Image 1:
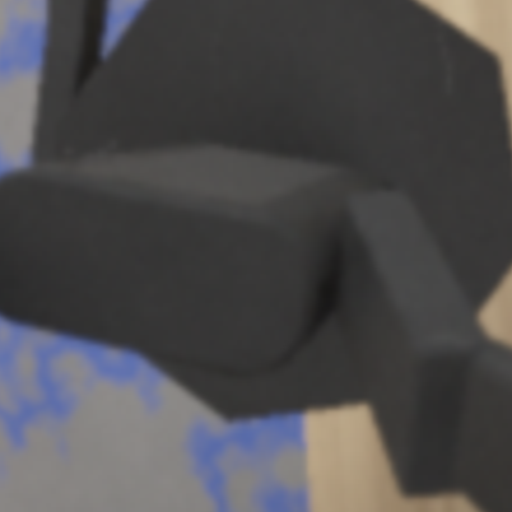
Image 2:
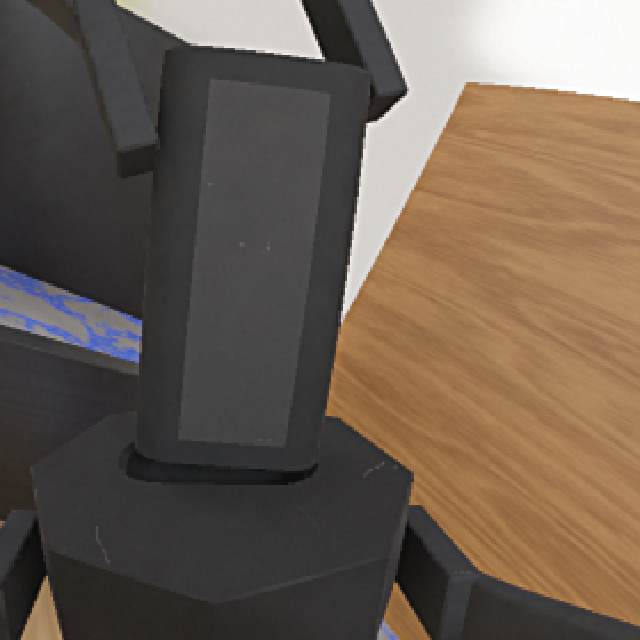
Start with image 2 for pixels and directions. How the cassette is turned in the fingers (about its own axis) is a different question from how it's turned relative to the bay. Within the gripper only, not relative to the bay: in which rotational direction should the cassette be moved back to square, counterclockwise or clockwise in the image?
Counterclockwise
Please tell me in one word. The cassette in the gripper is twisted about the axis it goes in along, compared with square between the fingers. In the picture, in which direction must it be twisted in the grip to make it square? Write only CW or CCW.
CCW
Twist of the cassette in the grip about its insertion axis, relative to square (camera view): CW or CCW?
CW
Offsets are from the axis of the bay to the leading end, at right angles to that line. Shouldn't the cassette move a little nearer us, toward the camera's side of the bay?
No
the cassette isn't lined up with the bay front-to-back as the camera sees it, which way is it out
forward, toward the camera
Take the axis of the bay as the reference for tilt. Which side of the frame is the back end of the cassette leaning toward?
Right
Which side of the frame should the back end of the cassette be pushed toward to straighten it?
Left
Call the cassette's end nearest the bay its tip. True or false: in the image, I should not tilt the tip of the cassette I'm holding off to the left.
True
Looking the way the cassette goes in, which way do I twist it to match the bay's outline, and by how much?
Clockwise, 3.8°
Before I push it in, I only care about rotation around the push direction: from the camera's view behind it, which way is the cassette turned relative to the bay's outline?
Counterclockwise
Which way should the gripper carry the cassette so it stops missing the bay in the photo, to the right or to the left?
It should carry it to the left.
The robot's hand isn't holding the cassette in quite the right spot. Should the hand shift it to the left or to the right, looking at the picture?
It should shift it to the left.
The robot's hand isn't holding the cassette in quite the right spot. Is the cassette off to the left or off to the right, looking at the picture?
It's off to the right.
